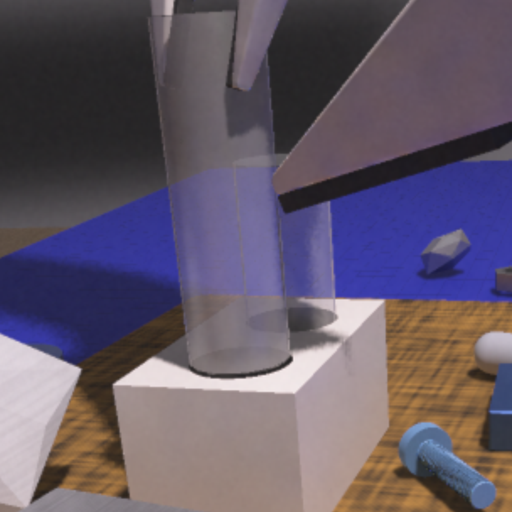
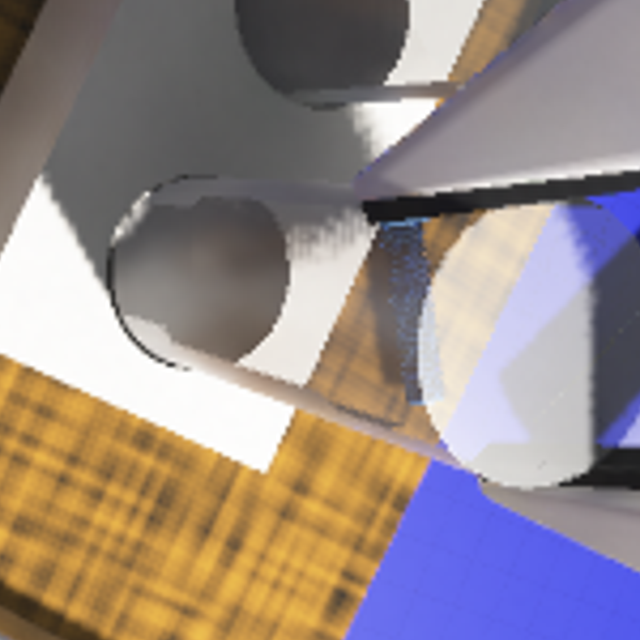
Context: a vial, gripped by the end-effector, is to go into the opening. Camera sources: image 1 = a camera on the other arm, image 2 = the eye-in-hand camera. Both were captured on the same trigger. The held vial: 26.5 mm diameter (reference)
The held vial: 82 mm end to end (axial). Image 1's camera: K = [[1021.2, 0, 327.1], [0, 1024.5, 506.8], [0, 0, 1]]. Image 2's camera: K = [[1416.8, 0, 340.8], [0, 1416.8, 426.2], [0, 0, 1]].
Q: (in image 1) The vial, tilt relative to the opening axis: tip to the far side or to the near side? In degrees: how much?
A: 0°

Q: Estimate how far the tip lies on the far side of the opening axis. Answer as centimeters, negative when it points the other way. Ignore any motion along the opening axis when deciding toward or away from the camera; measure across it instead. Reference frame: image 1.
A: 0.0

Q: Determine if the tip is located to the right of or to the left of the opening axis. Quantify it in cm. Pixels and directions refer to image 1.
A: 0.0 cm

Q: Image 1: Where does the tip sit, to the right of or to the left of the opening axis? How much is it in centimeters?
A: 0.0 cm
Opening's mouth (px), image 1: x=240, y=362
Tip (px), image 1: x=240, y=361
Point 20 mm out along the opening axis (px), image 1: x=233, y=286
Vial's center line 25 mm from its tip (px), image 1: x=230, y=265
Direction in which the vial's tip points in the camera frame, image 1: [0.06, 0.90, 0.43]
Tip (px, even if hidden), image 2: x=200, y=272
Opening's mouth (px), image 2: x=201, y=273
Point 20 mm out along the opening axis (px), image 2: x=259, y=286
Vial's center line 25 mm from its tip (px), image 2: x=276, y=287
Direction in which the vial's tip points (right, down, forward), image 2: [-0.46, -0.17, 0.87]
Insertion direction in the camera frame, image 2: [-0.46, -0.17, 0.87]
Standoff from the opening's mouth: 0.0 cm
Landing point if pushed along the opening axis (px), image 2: x=200, y=272
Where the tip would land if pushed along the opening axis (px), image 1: x=240, y=362
